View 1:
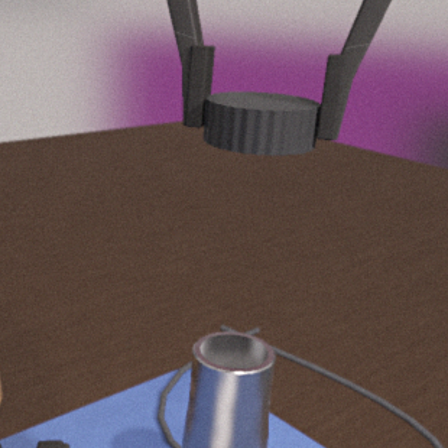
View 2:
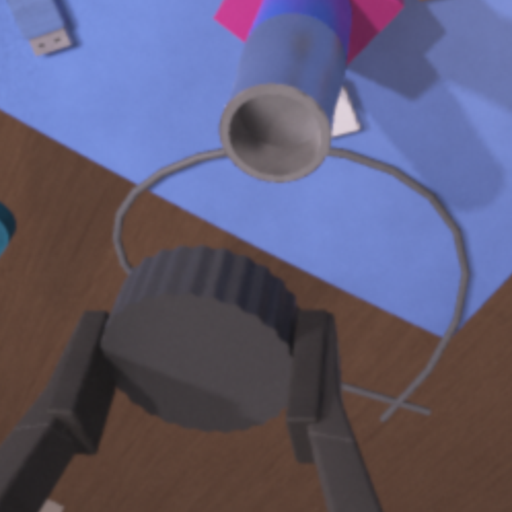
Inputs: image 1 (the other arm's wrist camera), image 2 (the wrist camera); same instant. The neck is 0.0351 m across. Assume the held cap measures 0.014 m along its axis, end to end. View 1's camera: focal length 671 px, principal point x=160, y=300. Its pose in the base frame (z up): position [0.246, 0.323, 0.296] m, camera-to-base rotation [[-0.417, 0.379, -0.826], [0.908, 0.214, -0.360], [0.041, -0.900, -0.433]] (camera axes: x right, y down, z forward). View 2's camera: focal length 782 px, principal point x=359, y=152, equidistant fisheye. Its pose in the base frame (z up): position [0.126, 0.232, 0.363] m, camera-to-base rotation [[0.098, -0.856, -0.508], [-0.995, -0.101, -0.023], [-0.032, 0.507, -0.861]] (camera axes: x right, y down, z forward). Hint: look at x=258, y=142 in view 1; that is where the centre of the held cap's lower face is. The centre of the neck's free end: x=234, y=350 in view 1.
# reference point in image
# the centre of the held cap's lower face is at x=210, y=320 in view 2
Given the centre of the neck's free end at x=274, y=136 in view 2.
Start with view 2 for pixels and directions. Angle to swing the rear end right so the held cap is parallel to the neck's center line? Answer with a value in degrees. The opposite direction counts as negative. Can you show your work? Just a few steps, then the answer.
Leading end at x=210, y=320
10 mm back along its center line: x=201, y=353
If it were straight, that would be at x=201, y=353
The difference has a component of 0.0 px left
At about 4.99 px/mm, that's 0.0 / 4.99 = 0.0 mm
Its rear end leans asin(0.0 / 10) = 0° that way
Answer: 0

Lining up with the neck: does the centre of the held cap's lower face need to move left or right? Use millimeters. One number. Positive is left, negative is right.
-3.9

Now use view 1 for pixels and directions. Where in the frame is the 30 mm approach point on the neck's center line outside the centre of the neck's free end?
x=240, y=286

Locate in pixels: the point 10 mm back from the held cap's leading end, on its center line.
x=261, y=113

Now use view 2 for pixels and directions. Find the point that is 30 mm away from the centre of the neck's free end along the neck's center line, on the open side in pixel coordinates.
x=260, y=189

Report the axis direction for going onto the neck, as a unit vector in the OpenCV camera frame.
[0.03, -0.51, 0.86]

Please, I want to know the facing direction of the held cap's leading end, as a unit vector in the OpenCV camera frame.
[0.03, -0.51, 0.86]

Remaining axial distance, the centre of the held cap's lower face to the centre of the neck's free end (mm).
89.3 mm

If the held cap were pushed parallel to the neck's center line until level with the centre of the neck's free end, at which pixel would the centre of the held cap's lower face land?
x=266, y=118

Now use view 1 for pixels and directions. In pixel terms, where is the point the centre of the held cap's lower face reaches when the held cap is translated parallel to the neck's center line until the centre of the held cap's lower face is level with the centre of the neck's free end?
x=236, y=358
